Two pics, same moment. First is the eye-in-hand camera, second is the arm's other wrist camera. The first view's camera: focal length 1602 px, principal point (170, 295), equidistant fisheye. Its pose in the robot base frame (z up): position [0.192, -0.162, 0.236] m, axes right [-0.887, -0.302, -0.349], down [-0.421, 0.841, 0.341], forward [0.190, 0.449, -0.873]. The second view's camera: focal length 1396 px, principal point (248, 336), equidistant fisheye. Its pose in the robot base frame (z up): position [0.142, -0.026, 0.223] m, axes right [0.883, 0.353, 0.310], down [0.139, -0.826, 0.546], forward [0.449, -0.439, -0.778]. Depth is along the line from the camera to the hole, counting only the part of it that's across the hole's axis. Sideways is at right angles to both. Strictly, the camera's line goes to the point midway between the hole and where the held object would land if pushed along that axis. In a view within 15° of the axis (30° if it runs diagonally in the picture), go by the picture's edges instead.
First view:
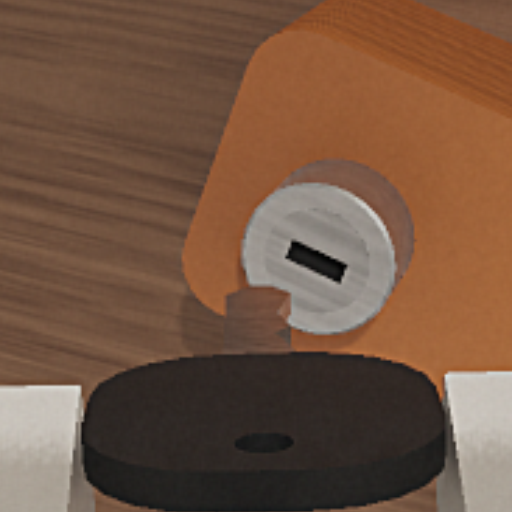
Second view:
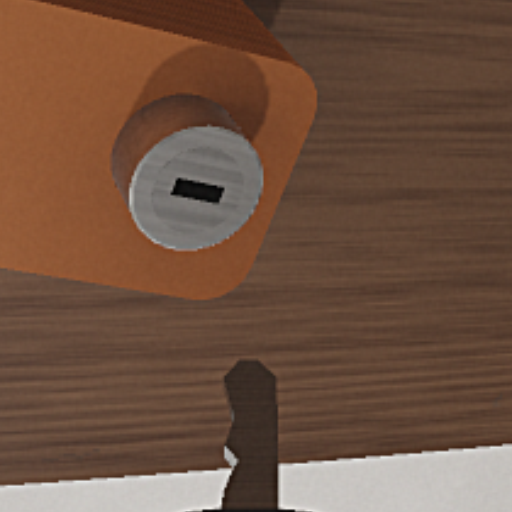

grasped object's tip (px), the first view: (259, 295)
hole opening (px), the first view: (316, 261)
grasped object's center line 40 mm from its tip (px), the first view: (264, 445)
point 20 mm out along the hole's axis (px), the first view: (262, 326)
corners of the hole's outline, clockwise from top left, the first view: (292, 239), (347, 264), (340, 283), (285, 258)
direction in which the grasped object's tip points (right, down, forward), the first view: [0.05, -0.26, 0.97]
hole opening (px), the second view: (197, 190)
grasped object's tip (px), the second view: (248, 365)
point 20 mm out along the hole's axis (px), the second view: (246, 271)
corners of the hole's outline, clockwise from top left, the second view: (177, 177), (225, 187), (218, 204), (170, 194)
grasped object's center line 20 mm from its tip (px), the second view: (248, 496)
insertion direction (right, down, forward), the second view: [-0.31, -0.55, 0.78]
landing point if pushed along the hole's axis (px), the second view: (179, 239)
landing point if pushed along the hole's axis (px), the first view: (338, 204)

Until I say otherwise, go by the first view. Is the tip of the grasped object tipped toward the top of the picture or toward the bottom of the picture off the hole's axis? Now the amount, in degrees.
down, 6.4°

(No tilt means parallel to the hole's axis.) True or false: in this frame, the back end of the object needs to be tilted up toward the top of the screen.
False

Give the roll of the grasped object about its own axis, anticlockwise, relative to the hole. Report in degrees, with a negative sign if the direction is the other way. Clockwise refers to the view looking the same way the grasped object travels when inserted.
22.7

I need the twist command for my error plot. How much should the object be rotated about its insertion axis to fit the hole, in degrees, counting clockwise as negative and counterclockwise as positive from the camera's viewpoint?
-22.7°

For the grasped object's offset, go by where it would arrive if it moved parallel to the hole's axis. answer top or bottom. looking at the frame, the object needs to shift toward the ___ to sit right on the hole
bottom

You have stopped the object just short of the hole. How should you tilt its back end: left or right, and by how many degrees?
Left, 17.7°

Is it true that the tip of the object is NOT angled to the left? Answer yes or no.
no
